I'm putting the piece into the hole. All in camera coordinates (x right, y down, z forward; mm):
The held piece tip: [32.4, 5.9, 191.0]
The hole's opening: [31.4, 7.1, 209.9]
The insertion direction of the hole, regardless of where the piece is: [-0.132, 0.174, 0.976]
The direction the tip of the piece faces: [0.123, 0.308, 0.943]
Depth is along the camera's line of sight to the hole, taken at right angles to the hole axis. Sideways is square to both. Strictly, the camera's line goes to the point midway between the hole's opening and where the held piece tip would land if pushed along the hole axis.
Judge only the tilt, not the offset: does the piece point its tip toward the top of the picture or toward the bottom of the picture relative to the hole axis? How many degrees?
14° down
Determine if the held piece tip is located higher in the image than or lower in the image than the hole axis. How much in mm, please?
1 mm lower
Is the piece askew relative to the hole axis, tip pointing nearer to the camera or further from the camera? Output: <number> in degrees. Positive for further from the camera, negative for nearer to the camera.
10
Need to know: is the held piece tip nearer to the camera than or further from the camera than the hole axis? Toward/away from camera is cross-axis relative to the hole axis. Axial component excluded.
Nearer
